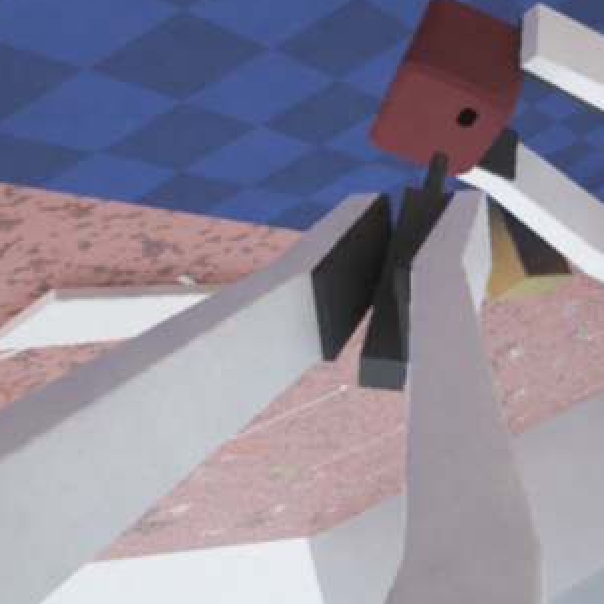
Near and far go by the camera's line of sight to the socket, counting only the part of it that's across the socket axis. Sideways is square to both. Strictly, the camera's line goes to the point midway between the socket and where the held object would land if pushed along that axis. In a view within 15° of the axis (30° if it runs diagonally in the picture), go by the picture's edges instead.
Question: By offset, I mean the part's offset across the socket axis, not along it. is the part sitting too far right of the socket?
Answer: no
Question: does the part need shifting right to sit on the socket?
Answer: yes
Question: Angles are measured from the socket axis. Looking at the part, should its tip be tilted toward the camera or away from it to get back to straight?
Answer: toward
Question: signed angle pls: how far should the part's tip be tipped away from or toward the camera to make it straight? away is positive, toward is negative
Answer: -9°
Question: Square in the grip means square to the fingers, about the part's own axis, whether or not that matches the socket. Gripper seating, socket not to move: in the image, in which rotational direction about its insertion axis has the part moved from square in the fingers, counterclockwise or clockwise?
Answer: Clockwise
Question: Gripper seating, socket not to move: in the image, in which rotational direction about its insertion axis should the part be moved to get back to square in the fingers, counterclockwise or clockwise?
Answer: Counterclockwise
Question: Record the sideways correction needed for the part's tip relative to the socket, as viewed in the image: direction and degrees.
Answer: Right, 3°
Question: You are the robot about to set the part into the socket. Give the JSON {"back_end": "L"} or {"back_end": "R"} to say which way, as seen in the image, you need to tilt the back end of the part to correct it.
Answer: {"back_end": "L"}
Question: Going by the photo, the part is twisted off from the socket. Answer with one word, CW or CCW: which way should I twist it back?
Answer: CW
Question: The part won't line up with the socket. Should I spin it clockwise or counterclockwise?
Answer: Spin it 15° clockwise.
